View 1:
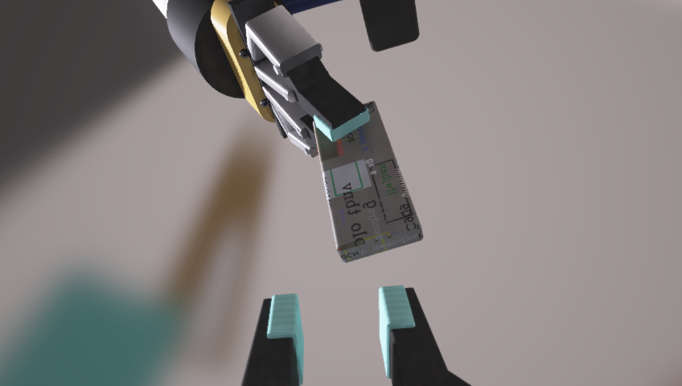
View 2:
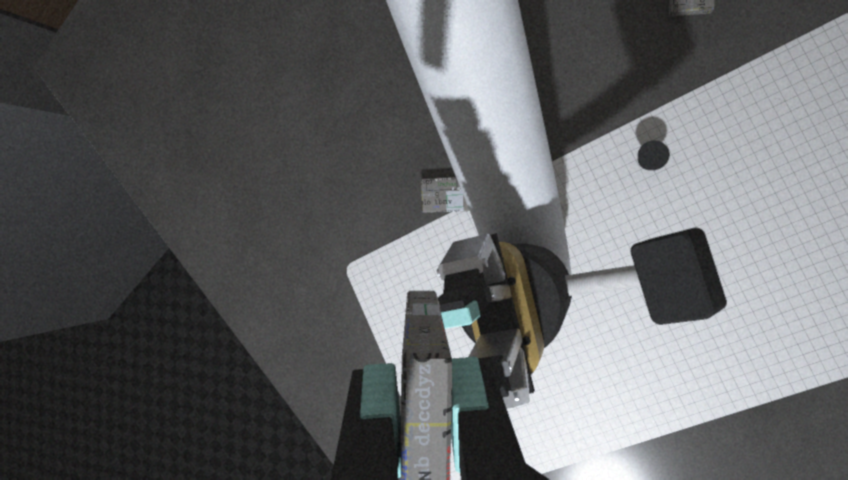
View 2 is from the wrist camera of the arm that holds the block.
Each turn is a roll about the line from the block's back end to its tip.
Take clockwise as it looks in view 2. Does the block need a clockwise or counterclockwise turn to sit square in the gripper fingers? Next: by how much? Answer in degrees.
5° counterclockwise

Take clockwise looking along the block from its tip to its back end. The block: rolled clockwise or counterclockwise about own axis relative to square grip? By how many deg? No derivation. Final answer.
5° counterclockwise
